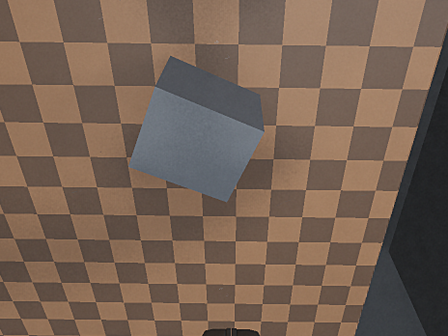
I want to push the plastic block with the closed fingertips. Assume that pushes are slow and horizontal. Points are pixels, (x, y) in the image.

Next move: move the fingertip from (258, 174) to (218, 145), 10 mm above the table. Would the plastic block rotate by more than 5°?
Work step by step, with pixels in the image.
In the image, it goes mostly left.
The center of mass is at (198, 128). Projected to the push's height, it's at (200, 116).
The push's line passes below the center of mass.
Pushing left, below the center of mass, turns it clockwise.
Answer: Yes
